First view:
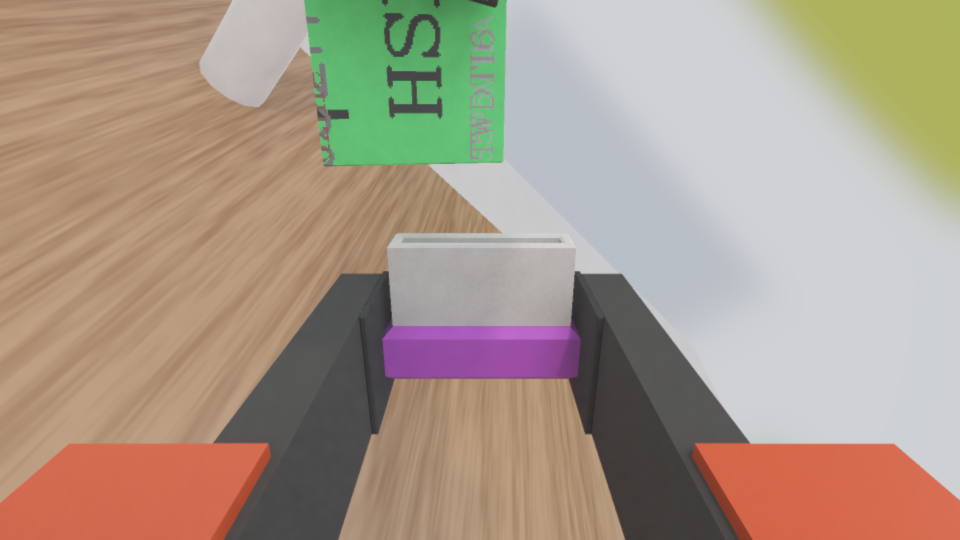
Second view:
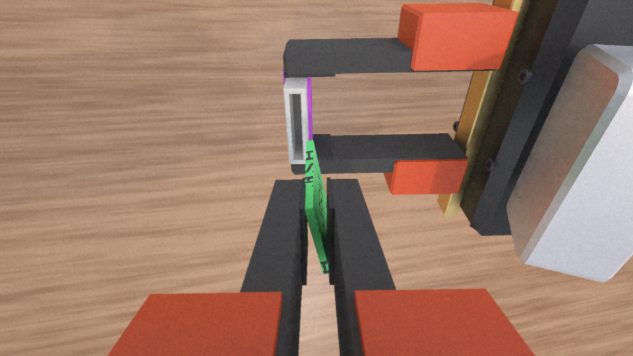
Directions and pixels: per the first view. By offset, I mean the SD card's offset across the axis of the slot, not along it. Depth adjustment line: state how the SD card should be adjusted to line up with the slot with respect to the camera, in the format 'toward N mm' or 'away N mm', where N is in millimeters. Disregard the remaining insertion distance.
away 6.5 mm
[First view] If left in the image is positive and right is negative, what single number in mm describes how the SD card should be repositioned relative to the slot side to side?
-9.4 mm
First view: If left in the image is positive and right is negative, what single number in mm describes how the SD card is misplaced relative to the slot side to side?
+9.4 mm
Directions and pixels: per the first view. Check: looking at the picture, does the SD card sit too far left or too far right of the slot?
Too far left
